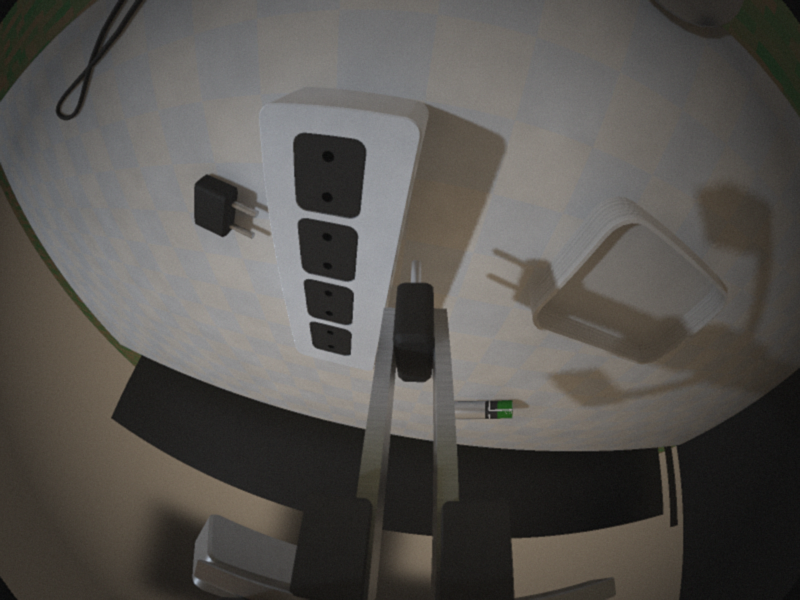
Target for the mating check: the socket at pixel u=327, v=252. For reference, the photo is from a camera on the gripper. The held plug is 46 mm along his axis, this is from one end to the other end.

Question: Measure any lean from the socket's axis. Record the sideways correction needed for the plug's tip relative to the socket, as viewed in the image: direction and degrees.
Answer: Right, 6°

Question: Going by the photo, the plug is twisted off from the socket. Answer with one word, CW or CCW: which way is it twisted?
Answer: CCW

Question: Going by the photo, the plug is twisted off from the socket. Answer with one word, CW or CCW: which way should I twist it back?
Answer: CW

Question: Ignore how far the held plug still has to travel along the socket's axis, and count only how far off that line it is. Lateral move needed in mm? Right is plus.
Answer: -44.4 mm

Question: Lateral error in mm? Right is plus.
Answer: 44.4 mm

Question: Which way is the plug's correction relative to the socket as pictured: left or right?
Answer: Left
